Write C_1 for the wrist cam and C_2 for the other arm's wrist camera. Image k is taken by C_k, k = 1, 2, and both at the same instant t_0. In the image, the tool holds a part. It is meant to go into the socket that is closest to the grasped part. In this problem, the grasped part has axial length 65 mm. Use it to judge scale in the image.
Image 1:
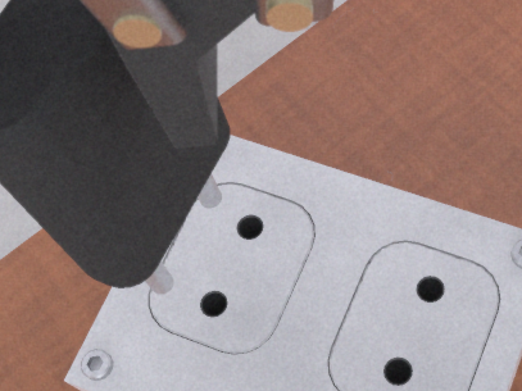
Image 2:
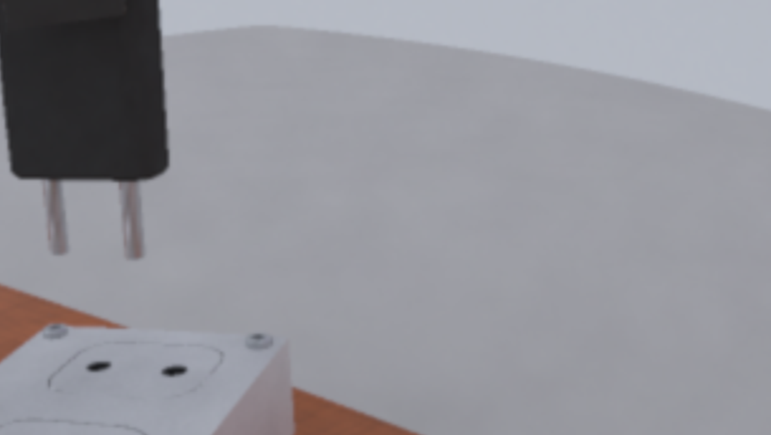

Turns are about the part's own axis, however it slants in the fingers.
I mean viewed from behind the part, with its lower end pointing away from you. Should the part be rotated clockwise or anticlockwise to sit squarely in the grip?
Anticlockwise
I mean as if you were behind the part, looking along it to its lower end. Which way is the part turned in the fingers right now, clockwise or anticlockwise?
Clockwise
